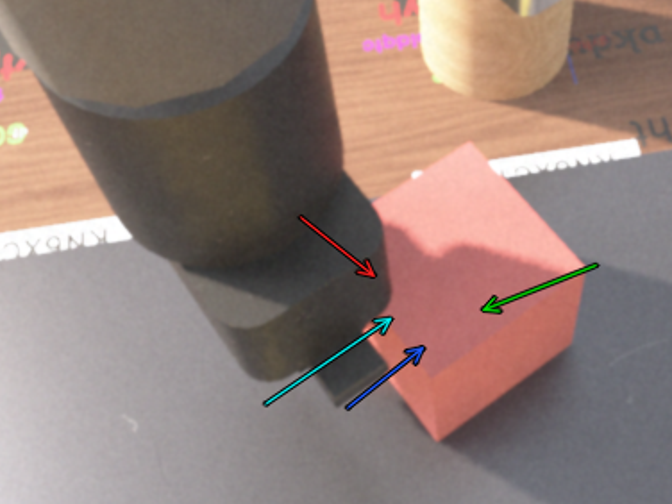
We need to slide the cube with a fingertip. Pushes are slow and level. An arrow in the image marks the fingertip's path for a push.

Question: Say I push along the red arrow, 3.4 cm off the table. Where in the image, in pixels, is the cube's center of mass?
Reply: (453, 293)

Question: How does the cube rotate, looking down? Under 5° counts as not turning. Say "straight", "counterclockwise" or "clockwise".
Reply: counterclockwise
